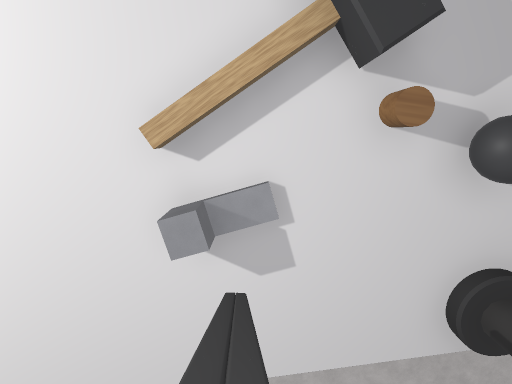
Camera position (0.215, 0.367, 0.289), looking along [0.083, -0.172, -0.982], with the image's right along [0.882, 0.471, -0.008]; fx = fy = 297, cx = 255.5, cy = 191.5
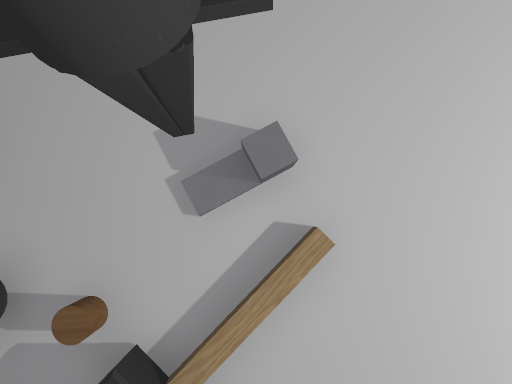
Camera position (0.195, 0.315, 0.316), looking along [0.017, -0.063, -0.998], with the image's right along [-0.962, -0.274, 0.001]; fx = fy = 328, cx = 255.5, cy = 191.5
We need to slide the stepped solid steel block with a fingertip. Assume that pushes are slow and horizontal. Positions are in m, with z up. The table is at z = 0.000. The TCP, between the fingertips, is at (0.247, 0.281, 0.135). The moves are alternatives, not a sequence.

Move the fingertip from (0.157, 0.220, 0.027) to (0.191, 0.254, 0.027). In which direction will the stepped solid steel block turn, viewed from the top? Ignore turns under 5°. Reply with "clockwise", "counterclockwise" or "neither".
neither

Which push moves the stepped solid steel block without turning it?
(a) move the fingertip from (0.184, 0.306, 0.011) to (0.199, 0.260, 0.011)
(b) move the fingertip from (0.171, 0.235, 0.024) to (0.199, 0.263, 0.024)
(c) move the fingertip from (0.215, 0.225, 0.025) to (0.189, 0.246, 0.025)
(b)

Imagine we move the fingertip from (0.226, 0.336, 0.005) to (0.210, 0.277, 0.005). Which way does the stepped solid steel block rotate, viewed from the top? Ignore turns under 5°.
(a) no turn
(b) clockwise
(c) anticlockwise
b

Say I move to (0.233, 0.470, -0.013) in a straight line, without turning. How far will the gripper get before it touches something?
About 0.218 m

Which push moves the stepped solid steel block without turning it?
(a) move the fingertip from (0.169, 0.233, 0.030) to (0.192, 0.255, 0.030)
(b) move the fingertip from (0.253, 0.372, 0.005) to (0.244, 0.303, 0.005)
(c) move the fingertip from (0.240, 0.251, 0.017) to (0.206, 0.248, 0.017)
(a)
